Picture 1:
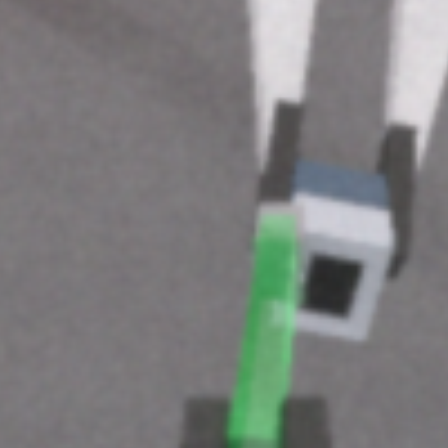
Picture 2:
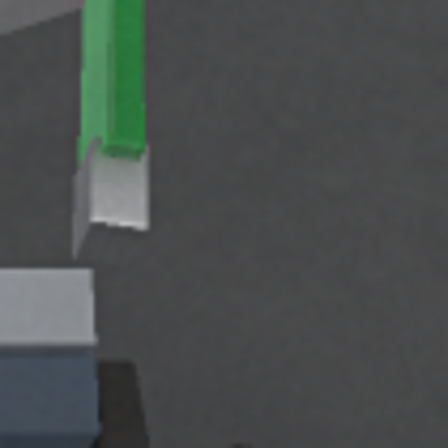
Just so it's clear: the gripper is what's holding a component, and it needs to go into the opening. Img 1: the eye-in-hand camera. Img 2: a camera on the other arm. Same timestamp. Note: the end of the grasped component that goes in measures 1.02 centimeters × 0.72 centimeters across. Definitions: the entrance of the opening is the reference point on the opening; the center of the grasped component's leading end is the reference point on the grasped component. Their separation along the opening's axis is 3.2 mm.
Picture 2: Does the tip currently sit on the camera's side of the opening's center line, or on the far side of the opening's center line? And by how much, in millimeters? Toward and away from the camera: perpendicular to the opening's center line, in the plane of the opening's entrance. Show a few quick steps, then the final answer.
Picture 2: tip at (109, 244), opening at (26, 313)
Picture 1: tip at (282, 232), opening at (330, 286)
Let g be the gap along the axis, d the offset away from picture 2's camera, and s the offset to the right in picture 2
s ≈ 10.8 mm
In picture 2 it looks 8.5 mm out along the axis: 0.83 g - 0.56 d + 0.02 s = 8.5
In picture 1 it looks -8.4 mm out along the axis: 0.59 g + 0.77 d - 0.23 s = -8.4
Solving: g = 3.2 mm, d = -10.1 mm
Answer: Camera's side, 10.1 mm
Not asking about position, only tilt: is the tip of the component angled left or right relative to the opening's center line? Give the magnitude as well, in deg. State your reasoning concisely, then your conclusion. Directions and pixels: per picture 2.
Tip at (109, 244)
30 mm back along its center line: (111, 59)
If it were straight, that would be at (98, 77)
The difference has a component of 12.7 px right
At about 6.98 px/mm, that's 12.7 / 6.98 = 1.8 mm
Its rear end leans asin(1.8 / 30) = 3° that way, so its tip points left
Answer: Left, 3 degrees
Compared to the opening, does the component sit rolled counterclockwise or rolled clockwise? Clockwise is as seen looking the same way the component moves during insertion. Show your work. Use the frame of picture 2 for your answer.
Across its tip, its midline runs from (82, 240) to (135, 248)
Matched to the opening, that would run from (82, 242) to (136, 245)
So it's rolled about 12° counterclockwise
Answer: Counterclockwise
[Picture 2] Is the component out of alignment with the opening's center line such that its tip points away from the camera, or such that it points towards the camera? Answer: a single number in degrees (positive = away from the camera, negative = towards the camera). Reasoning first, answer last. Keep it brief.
Tip at (109, 244)
30 mm back along its center line: (111, 59)
If it were straight, that would be at (98, 77)
The difference has a component of 19.2 px towards the camera
At about 5.01 px/mm, that's 19.2 / 5.01 = 3.8 mm
Its rear end leans asin(3.8 / 30) = 7° that way, so its tip points away from the camera
Answer: 7
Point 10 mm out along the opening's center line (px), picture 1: (331, 324)
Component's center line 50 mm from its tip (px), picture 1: (260, 417)
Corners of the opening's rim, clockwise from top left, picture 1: (312, 252), (364, 262), (347, 319), (297, 309)
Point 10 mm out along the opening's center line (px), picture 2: (26, 251)
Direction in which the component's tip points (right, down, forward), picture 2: [-0.06, 0.78, -0.63]
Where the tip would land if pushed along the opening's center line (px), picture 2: (110, 264)
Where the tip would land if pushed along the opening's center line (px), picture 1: (282, 221)
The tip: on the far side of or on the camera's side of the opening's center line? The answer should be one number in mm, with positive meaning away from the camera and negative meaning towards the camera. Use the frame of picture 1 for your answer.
-12.5
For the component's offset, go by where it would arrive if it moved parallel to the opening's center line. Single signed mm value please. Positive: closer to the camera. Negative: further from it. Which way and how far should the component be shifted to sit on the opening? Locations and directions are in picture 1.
-12.5
